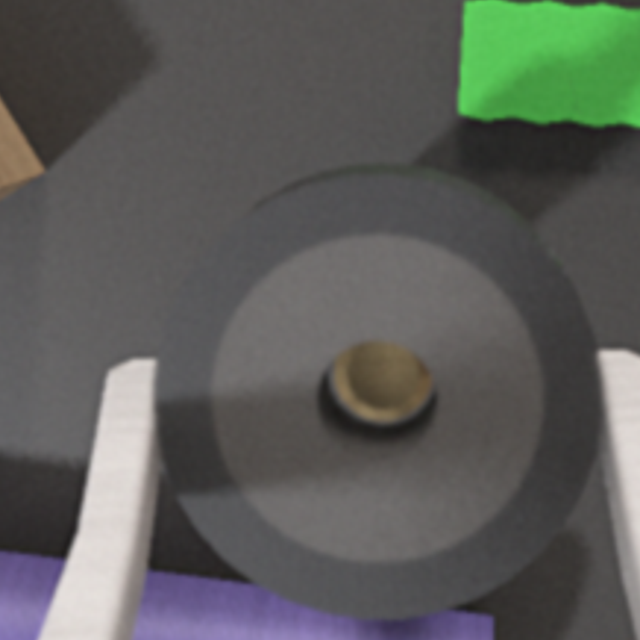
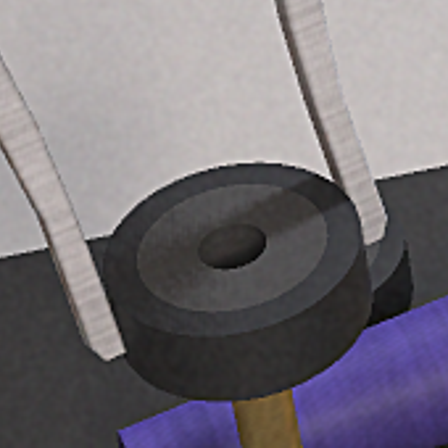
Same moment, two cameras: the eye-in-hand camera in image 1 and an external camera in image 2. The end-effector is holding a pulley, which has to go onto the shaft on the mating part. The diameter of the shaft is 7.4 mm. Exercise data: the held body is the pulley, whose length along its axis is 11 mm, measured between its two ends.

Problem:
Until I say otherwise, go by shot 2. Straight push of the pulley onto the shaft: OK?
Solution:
Yes. It's lined up and straight, so guide it straight on.
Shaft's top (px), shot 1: (382, 374)
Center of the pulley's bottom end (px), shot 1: (382, 370)
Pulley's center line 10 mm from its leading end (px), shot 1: (377, 398)
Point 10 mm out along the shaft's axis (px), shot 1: (377, 402)
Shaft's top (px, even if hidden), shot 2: (245, 315)
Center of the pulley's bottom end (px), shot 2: (246, 315)
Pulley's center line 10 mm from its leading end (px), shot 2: (233, 251)
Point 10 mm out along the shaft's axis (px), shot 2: (232, 250)
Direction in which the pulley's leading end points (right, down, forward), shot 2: [0.11, 0.86, 0.50]
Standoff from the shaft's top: 0.2 mm
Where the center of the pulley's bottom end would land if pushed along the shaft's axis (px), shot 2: (246, 317)
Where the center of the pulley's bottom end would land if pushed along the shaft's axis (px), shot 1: (383, 369)

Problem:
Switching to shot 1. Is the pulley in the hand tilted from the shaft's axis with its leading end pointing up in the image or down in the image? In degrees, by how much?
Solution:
0 degrees
